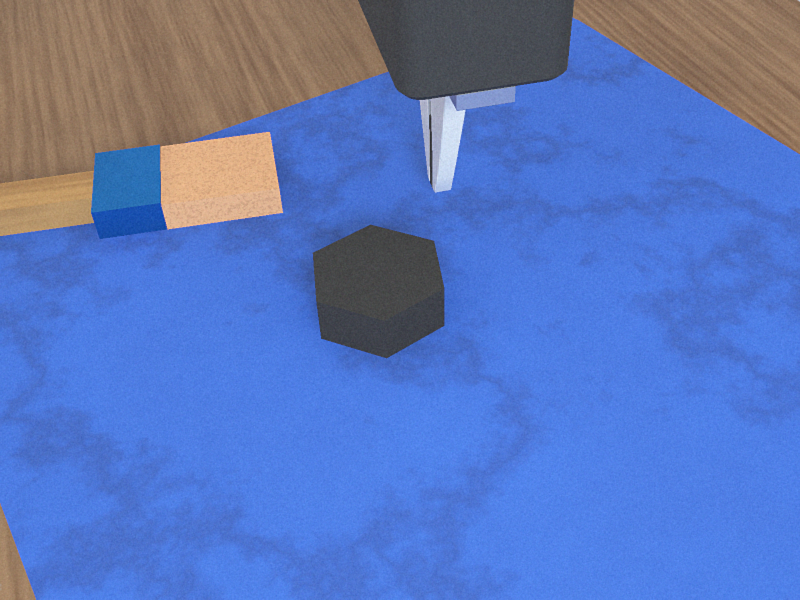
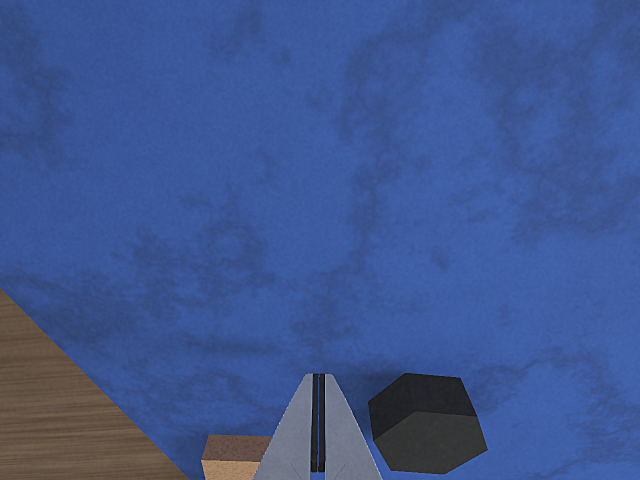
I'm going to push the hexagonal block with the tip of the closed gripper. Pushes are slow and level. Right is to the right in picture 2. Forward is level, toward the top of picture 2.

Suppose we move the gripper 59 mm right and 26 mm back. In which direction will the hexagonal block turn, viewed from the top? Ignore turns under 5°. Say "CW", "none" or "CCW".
CW

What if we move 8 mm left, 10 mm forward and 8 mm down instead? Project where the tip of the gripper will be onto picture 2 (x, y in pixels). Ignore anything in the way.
[298, 343]

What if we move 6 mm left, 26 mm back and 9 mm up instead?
[304, 441]

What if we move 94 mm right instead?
[568, 379]
